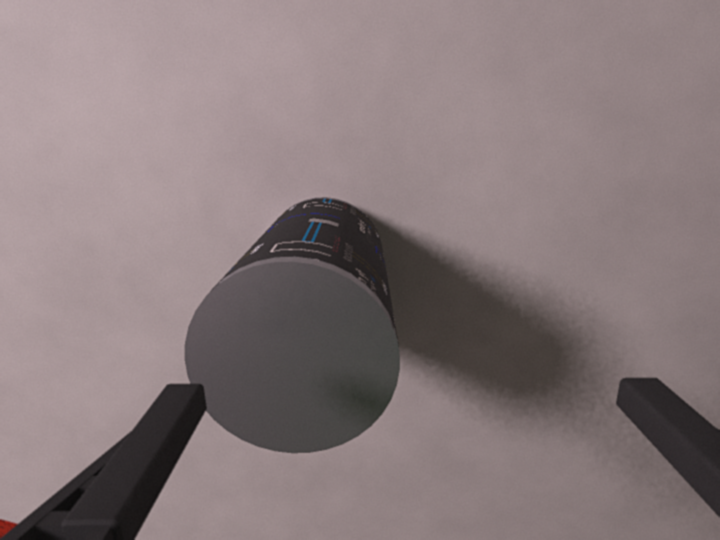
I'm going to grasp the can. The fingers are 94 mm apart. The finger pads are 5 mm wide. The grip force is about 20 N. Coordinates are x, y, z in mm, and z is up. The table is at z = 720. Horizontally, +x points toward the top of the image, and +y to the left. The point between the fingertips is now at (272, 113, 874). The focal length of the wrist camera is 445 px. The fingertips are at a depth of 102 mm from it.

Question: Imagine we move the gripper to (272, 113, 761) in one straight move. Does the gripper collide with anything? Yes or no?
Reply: Yes
